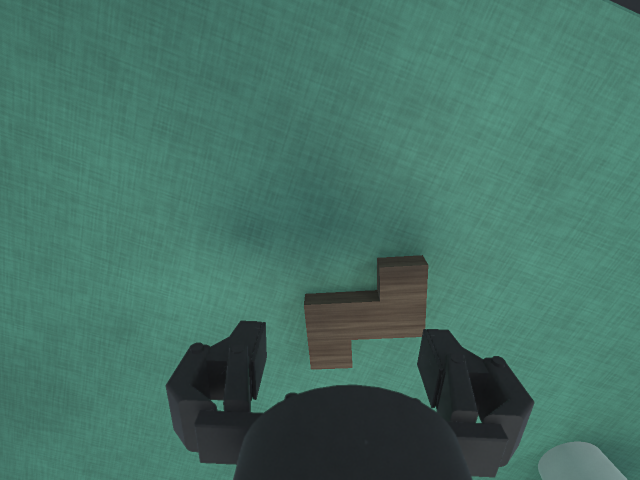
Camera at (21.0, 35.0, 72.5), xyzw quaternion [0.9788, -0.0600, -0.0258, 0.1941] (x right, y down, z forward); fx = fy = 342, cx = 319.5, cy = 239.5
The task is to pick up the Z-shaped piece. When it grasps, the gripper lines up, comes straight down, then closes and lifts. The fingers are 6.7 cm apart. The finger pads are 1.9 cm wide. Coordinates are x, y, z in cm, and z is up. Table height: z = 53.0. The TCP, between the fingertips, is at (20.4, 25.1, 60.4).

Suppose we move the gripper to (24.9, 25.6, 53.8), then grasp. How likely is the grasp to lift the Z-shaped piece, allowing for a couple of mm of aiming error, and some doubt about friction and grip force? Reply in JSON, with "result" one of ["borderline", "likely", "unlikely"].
{"result": "likely"}

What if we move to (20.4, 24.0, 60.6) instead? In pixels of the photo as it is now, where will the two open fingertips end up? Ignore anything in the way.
(270, 363) and (421, 370)

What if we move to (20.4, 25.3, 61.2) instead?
(262, 348) and (424, 355)

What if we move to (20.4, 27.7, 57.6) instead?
(266, 260) and (404, 266)
